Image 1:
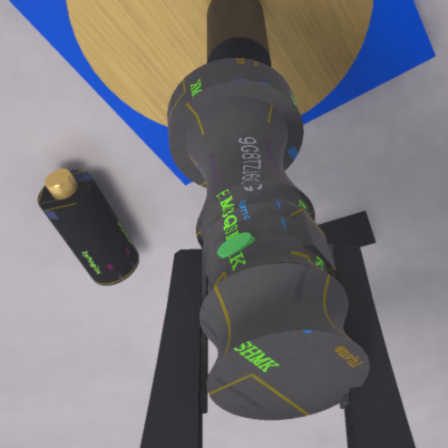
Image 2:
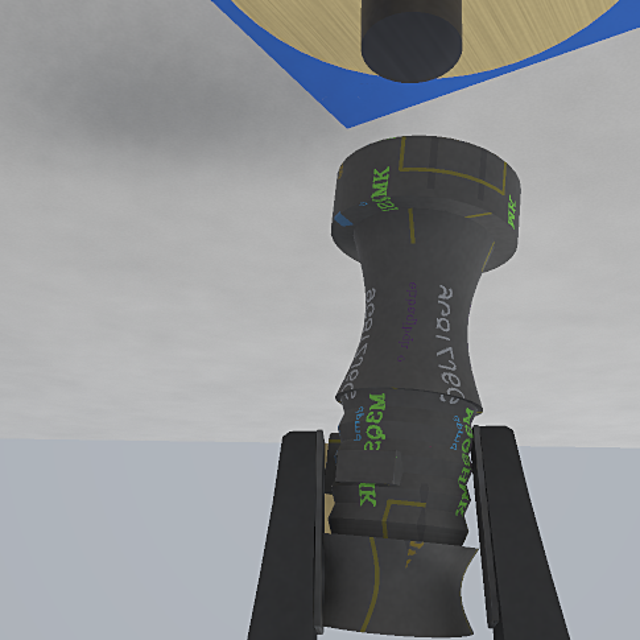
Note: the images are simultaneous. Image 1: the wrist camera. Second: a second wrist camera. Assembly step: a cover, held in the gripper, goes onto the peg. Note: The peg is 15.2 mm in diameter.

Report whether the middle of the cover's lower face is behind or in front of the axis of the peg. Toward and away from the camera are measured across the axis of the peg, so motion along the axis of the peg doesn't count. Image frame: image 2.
Behind

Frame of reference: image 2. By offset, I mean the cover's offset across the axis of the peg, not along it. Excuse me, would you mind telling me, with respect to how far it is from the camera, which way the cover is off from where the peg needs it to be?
Too far from the camera

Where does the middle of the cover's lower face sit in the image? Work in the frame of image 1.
(231, 116)

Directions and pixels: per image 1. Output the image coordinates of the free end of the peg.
(239, 67)

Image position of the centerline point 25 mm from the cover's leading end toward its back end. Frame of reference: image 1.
(249, 196)

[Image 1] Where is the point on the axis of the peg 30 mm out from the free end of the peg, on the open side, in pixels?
(245, 146)

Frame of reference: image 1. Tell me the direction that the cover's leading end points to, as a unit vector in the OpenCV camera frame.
[-0.16, -0.71, 0.69]

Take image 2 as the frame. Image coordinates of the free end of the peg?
(411, 50)

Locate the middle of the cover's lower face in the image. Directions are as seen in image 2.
(428, 187)

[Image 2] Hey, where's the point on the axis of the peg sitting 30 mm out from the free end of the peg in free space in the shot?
(413, 236)

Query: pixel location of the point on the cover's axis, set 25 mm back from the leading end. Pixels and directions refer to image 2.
(413, 352)

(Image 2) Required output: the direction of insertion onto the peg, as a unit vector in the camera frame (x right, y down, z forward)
[0.00, -0.98, 0.20]

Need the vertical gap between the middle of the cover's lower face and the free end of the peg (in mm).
21.6

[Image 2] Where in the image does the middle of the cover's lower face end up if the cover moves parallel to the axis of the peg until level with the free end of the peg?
(426, 56)

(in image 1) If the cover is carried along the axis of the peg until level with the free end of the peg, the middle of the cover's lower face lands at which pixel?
(229, 62)
